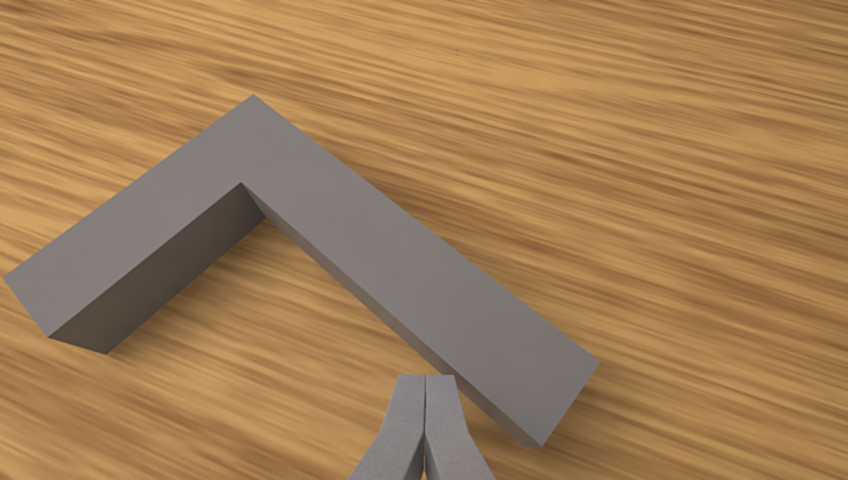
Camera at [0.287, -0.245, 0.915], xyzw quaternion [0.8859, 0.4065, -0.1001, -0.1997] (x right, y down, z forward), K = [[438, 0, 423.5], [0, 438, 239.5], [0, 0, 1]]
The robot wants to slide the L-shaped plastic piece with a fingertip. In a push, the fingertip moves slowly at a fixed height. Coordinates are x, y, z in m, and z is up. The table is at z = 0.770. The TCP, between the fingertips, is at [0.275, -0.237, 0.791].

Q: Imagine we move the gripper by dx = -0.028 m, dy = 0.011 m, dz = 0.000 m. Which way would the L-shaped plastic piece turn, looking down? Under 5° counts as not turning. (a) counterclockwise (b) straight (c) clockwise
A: a
